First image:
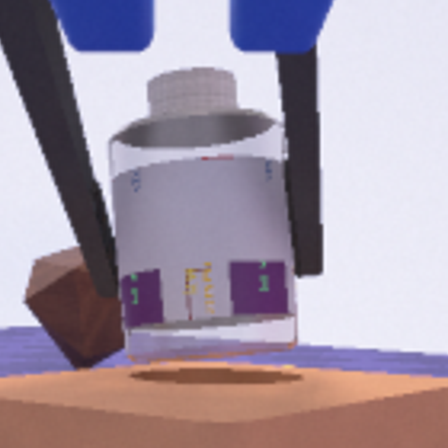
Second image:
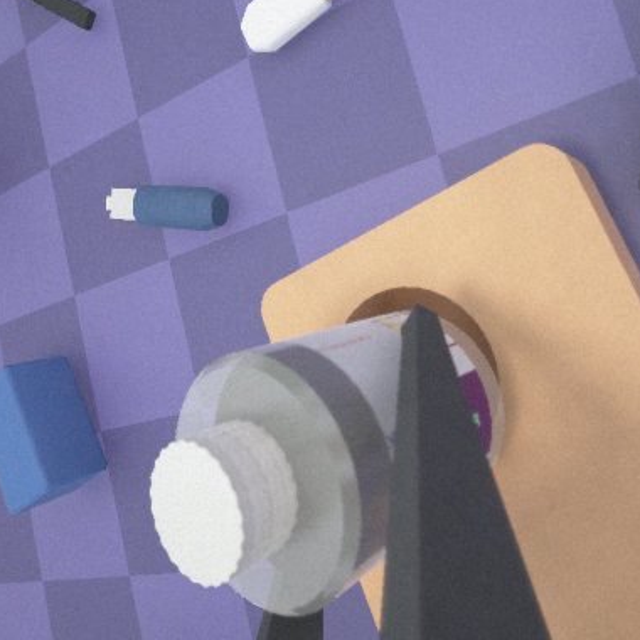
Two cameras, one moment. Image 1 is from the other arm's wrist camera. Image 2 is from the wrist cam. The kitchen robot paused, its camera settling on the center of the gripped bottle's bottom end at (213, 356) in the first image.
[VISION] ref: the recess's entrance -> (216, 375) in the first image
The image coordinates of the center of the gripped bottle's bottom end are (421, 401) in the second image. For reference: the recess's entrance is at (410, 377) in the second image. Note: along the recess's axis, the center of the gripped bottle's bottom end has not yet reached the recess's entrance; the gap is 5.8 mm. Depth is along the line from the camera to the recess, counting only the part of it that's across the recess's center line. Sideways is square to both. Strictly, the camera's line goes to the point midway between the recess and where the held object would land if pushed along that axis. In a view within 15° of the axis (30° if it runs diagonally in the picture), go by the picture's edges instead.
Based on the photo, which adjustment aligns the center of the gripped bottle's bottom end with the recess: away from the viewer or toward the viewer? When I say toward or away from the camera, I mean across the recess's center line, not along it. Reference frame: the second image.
Away
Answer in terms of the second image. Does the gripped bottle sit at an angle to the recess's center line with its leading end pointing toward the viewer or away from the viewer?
Toward
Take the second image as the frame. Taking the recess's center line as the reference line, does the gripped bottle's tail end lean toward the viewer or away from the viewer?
Away
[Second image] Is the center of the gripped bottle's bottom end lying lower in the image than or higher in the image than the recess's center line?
Lower
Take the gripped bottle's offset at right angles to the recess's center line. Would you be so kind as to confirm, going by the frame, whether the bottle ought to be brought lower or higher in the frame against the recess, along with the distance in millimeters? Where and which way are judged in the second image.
Higher, 6.5 mm
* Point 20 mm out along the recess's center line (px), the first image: (217, 301)
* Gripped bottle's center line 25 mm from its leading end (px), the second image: (361, 430)
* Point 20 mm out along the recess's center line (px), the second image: (374, 395)
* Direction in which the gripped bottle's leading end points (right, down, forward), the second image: [0.59, -0.04, 0.81]
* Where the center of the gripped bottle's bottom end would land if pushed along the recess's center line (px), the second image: (430, 396)
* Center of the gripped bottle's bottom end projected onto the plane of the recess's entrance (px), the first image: (212, 378)
